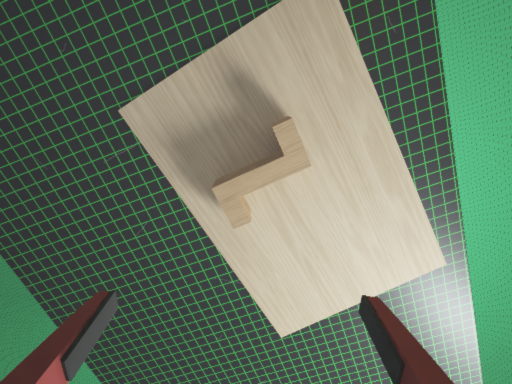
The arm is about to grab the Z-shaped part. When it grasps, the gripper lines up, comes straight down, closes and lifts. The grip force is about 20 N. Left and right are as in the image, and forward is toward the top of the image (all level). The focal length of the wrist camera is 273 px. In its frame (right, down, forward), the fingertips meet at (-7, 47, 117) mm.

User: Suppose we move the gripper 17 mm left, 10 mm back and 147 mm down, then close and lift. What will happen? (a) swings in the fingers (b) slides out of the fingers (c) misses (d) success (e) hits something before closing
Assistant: c
